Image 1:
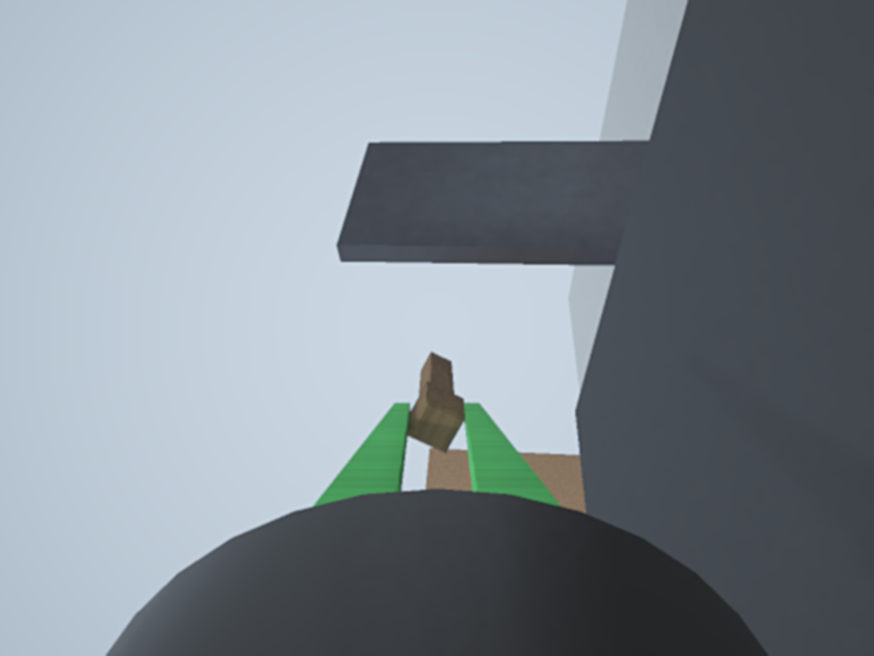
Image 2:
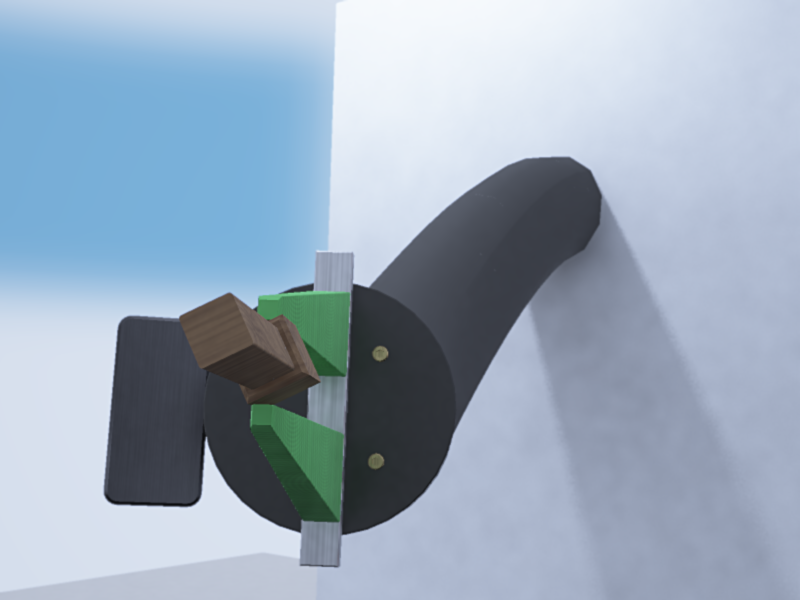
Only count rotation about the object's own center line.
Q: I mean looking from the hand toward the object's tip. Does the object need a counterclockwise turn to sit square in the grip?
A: yes

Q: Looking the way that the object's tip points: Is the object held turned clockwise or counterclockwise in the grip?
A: clockwise

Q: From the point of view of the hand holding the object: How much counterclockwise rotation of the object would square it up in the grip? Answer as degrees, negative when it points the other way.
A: 27.1

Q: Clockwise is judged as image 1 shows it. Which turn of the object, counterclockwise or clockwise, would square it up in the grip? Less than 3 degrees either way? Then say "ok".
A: counterclockwise
